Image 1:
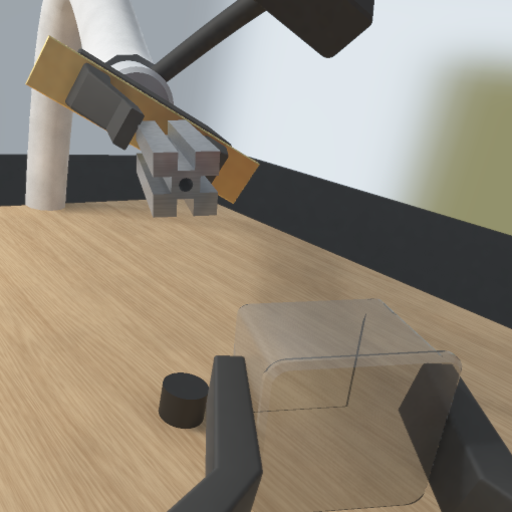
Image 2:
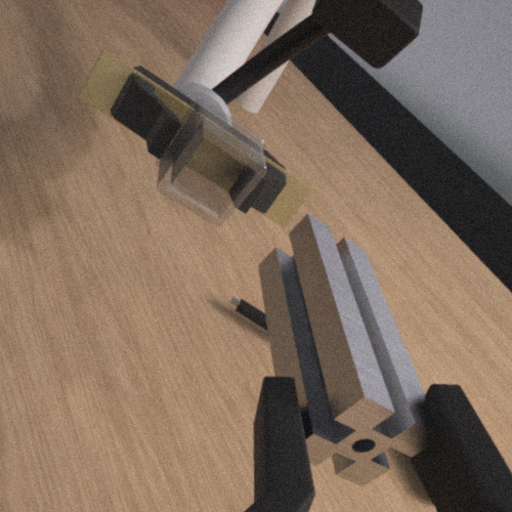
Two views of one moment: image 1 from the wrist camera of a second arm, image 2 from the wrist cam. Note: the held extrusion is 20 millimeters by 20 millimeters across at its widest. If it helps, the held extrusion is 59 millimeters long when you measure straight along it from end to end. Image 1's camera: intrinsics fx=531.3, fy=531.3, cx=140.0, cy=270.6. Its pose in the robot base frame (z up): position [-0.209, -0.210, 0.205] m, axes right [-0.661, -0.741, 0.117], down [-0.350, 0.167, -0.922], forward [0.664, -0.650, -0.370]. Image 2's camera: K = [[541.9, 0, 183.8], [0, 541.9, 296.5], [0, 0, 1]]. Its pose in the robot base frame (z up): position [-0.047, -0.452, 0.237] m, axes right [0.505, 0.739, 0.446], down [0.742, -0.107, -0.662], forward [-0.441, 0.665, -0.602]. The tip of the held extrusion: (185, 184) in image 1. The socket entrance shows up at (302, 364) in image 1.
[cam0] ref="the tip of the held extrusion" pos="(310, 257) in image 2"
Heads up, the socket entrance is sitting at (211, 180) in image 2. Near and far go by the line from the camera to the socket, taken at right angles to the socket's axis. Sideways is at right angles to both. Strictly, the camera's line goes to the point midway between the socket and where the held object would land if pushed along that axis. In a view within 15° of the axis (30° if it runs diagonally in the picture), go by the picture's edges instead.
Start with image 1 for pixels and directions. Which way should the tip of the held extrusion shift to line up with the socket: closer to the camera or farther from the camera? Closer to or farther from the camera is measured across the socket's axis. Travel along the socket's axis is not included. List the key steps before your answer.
Image 1: leading end at (185, 184), socket at (302, 364)
Image 2: leading end at (310, 257), socket at (211, 180)
Let g be the gap along the axis, d the offset away from image 1's camera, and s the offset to the right in image 1
s ≈ -0.1 mm
In image 1 it looks 61.7 mm out along the axis: 0.65 g - 0.76 d = 61.7
In image 2 it looks 25.6 mm across the axis (right is positive): -0.95 d - 0.32 s = 25.6
Solving: g = 63.5 mm, d = -26.9 mm
So: Farther
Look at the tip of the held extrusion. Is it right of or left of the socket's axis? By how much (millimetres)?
Left, 0.1 mm
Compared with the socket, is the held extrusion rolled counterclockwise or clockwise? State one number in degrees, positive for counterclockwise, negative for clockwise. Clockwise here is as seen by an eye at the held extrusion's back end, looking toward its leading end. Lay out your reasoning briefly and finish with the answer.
Across its leading end, its midline runs from (152, 185) to (218, 183)
Matched to the socket, that would run from (152, 185) to (218, 184)
So it's rolled about 0°
So: 0
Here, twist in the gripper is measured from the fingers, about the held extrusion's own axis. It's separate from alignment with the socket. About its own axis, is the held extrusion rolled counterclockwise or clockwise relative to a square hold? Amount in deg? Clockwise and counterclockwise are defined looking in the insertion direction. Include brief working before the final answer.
Across its leading end, its midline runs from (152, 185) to (218, 183)
Square in the fingers, that would run from (157, 168) to (213, 200)
So it's rolled about 31° clockwise
So: Clockwise, 31 deg
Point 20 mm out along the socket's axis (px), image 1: (272, 318)
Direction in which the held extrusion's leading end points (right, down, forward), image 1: [0.09, 0.41, -0.91]
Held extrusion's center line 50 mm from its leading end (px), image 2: (352, 405)
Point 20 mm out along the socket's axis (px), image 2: (212, 207)
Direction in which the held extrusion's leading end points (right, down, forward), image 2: [0.01, -0.64, 0.77]
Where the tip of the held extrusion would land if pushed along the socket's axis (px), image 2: (281, 154)
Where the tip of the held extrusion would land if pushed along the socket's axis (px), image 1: (241, 271)
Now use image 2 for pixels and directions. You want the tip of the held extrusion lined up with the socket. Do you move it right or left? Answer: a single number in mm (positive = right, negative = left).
-26.6
